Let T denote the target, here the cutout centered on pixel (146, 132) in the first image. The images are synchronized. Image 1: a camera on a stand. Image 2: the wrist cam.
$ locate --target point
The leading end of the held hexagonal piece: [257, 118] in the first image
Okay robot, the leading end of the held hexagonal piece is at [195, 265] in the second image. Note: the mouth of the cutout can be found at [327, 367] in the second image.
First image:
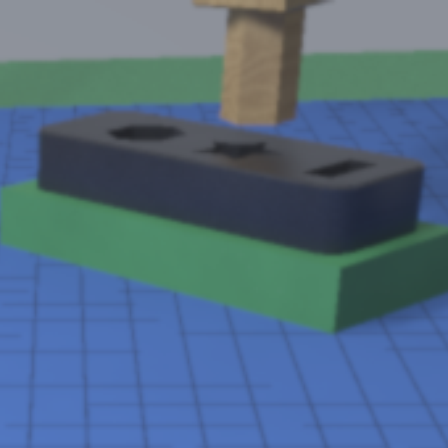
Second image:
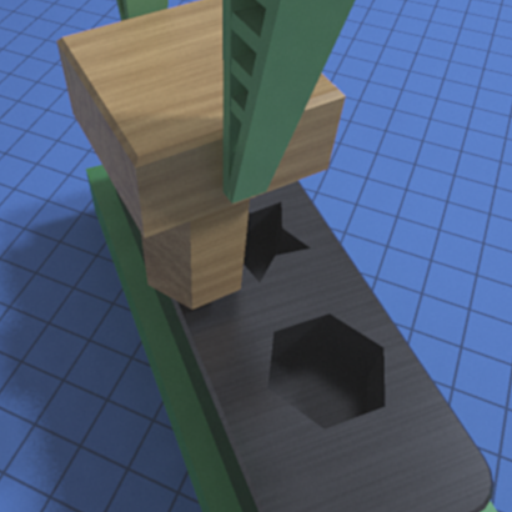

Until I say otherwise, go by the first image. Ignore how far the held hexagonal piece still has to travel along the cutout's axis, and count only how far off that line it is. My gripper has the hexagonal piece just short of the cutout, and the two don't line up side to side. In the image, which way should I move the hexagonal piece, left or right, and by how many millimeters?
Left, 40.4 mm
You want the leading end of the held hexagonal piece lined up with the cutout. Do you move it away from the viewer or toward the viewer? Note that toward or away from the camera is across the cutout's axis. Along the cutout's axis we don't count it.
Away
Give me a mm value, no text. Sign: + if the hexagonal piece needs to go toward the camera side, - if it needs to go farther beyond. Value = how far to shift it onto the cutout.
-7.1
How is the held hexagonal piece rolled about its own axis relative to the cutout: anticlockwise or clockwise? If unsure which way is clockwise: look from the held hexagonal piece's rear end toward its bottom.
Anticlockwise
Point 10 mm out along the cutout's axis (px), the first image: [147, 105]
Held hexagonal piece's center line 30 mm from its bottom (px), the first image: [264, 32]
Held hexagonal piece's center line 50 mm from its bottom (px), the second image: [193, 102]
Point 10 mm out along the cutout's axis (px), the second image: [335, 347]
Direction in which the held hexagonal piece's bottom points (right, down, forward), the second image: [0.01, 0.58, 0.82]
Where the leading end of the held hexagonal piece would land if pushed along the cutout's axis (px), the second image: [196, 280]
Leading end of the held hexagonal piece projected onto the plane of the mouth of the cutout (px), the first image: [256, 136]
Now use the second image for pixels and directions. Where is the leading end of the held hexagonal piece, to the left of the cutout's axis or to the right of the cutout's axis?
Left
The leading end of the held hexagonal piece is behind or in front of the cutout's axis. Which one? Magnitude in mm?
Behind, 19.4 mm
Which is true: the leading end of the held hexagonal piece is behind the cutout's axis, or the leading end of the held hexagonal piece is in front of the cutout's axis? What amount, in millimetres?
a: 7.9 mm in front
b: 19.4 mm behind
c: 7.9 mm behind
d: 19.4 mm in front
b
